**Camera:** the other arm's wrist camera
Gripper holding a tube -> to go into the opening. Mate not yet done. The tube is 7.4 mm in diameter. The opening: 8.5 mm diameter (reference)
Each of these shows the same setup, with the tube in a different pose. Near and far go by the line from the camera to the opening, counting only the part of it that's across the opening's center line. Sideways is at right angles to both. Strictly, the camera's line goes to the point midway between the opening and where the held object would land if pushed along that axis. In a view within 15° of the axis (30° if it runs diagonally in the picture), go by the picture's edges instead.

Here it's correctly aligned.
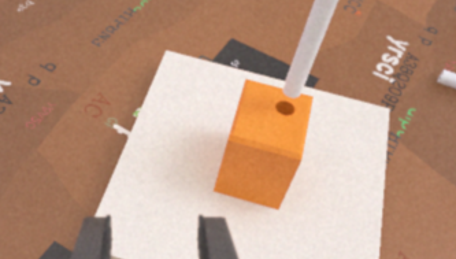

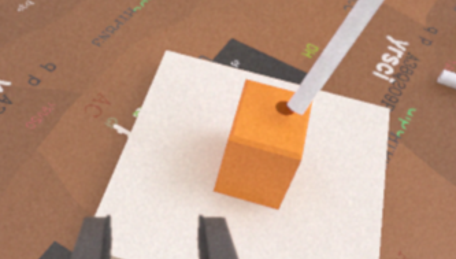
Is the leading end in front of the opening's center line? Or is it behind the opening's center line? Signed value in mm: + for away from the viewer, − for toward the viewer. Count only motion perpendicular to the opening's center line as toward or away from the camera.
-5.7
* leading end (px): (295, 108)
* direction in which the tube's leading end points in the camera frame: [-0.44, 0.74, 0.51]
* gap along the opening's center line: 7.1 mm

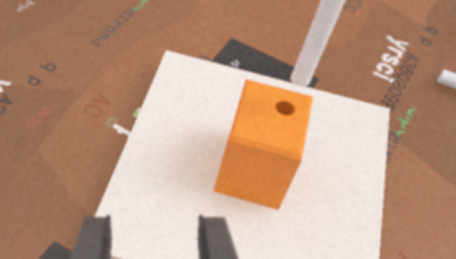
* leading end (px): (300, 79)
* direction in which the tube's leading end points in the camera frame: [-0.08, 0.54, 0.84]
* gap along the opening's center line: 16.9 mm
